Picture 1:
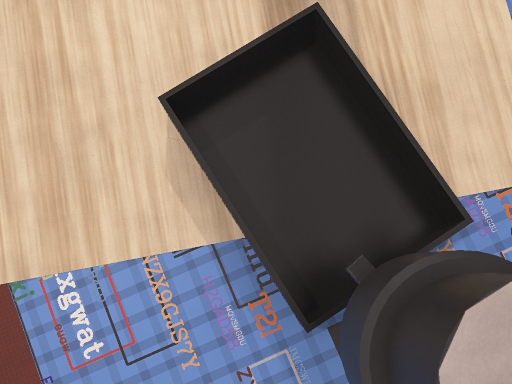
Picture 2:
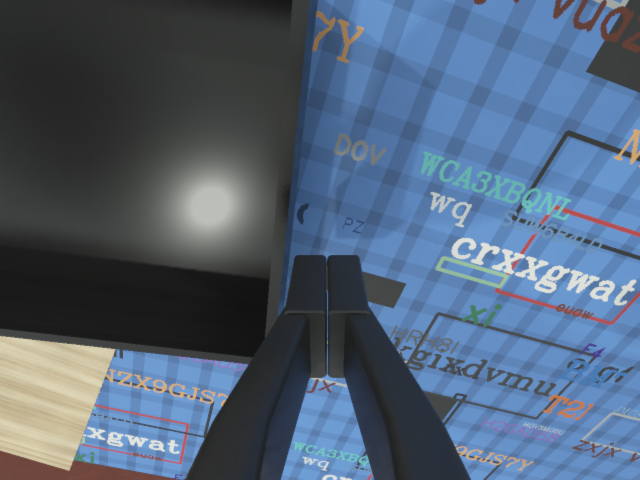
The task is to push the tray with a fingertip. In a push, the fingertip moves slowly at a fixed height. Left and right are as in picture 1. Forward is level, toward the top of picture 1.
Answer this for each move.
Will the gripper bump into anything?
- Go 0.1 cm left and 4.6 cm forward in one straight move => Yes.
